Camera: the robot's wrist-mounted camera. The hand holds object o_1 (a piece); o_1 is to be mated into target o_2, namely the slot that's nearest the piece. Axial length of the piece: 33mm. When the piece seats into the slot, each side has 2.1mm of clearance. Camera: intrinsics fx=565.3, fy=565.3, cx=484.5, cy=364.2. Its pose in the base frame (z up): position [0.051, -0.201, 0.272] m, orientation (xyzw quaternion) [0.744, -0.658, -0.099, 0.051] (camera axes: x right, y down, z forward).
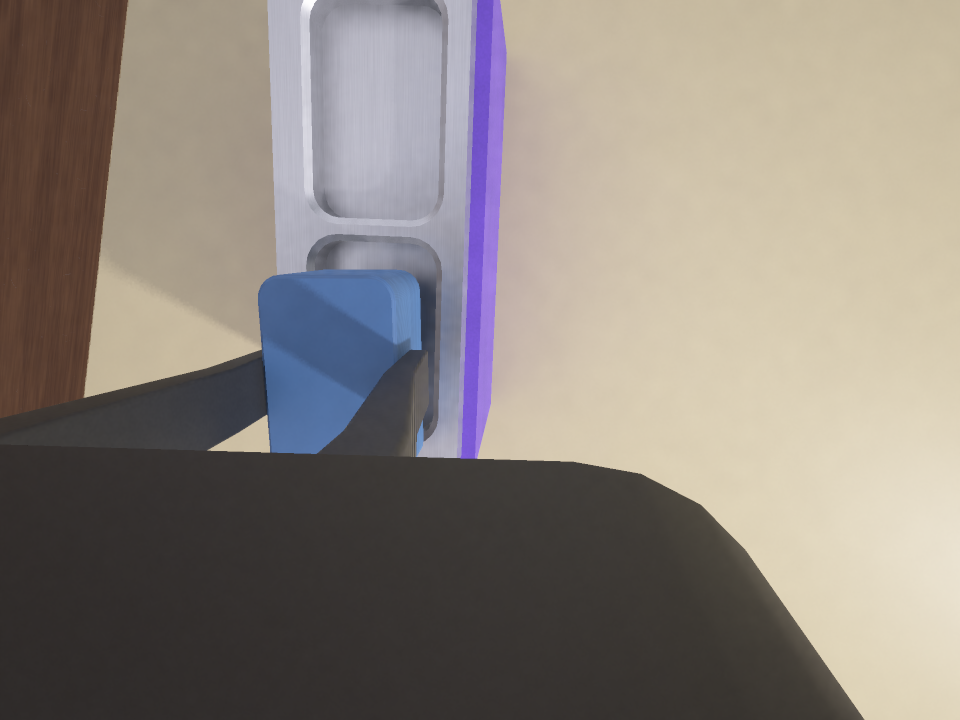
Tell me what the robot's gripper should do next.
Roll the piece 2 degrees clockwise, as seen from its back end. Move the piece 5.9 mm toward the top of the picture. Then push it straight in.
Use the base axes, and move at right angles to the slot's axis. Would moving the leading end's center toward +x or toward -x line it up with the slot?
+x
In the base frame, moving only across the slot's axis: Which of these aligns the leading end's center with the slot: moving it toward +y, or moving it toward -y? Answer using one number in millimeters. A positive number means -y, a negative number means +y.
-0.3
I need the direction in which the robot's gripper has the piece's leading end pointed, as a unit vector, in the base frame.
[0.00, 0.00, -1.00]
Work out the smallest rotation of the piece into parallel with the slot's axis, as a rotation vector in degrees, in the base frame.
[0, 0, 0]
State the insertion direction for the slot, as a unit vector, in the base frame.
[0.00, 0.00, -1.00]
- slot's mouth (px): (373, 343)
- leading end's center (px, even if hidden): (366, 366)
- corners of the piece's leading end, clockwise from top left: (308, 272), (417, 272), (421, 455), (320, 452)
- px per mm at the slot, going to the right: 3.1
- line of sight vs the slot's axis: 18 degrees
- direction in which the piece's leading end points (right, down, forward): [0.08, -0.20, 0.98]
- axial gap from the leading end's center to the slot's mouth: 7.2 mm
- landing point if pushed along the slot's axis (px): (373, 361)
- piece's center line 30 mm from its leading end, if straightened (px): (333, 390)
